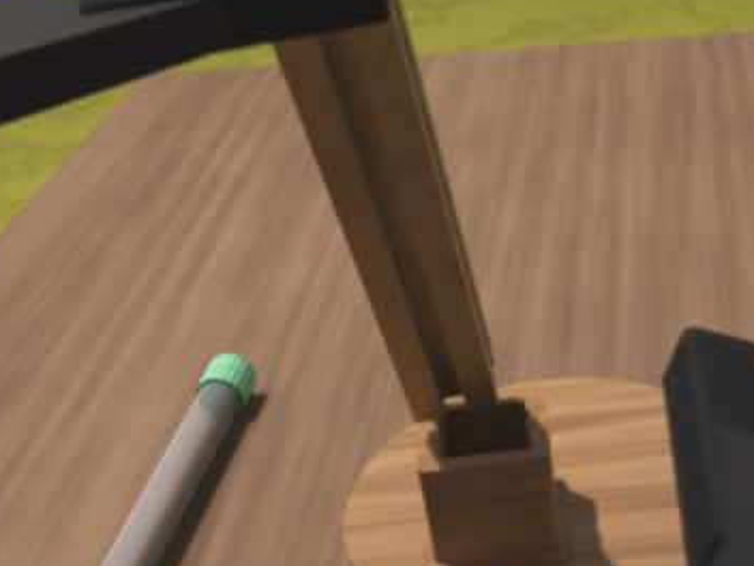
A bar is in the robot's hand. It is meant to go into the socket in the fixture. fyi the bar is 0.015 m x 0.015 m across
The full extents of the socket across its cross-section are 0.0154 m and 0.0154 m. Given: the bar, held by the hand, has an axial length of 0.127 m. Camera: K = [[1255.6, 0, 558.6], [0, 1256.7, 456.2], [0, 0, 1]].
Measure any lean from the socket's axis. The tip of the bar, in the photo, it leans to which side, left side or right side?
right
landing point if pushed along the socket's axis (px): (459, 416)
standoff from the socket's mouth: 7.4 mm
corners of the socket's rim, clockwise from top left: (440, 407), (524, 398), (527, 447), (439, 456)
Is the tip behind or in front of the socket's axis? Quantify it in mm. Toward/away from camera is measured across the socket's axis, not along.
behind, 4.5 mm
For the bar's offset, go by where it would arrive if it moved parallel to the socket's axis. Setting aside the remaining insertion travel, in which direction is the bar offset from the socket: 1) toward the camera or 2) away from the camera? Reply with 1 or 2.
2
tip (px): (454, 381)
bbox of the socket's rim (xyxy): [439, 398, 527, 456]
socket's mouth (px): (482, 426)
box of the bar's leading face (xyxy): [410, 342, 499, 423]
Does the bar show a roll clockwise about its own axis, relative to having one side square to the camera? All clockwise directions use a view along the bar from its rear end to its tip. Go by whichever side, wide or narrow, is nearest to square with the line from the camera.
yes
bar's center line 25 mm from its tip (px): (424, 290)
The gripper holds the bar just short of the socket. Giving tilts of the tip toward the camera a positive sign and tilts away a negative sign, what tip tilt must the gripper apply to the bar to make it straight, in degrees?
+20°
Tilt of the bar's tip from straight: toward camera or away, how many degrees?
Away, 20°
